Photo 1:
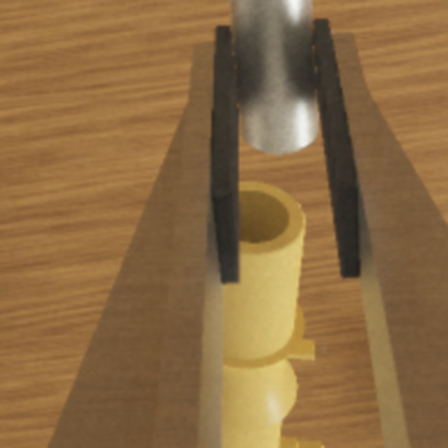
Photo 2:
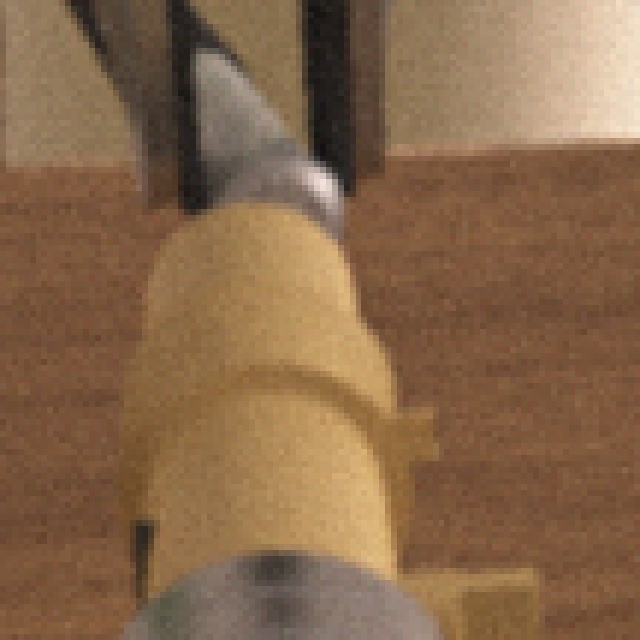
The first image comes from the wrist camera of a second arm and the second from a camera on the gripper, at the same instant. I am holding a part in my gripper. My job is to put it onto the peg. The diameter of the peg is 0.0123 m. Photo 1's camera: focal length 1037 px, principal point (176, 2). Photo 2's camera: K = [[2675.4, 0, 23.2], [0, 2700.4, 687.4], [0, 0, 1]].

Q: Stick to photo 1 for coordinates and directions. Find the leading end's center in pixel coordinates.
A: (251, 215)
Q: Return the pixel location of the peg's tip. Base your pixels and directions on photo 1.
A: (280, 138)
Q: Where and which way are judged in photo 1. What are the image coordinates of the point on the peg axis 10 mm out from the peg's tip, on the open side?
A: (283, 190)
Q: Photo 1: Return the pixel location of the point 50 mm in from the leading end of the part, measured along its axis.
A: (236, 409)
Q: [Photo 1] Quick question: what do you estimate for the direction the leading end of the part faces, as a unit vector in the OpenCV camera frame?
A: [0.02, -0.86, -0.52]
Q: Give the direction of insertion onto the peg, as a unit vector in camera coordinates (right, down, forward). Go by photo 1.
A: [-0.10, -0.90, -0.42]
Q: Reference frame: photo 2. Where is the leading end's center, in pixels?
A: (249, 301)
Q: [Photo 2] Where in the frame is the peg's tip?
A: (282, 227)
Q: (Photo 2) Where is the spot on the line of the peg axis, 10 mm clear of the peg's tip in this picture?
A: (300, 252)
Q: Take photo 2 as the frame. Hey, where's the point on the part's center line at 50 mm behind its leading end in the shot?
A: (267, 548)
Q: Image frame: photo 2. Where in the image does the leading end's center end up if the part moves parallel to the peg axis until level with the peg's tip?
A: (223, 258)
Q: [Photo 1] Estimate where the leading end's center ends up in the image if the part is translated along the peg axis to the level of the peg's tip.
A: (243, 133)
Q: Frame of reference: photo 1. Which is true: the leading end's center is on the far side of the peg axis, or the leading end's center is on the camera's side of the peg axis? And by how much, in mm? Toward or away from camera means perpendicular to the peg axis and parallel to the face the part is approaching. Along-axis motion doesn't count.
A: far side, 2 mm
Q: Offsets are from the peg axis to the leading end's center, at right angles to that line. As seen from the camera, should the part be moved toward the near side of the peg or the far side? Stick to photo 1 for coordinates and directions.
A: near
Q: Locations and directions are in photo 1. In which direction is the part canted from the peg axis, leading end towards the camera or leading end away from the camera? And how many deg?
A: towards, 6°
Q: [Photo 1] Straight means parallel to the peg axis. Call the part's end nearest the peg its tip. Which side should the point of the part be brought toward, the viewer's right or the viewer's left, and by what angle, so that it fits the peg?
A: The viewer's left, 7°
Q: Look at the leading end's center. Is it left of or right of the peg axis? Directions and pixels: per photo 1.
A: left
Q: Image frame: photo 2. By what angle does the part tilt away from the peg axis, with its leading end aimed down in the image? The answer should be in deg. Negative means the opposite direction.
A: -6
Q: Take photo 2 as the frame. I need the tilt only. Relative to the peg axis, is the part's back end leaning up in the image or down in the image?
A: down
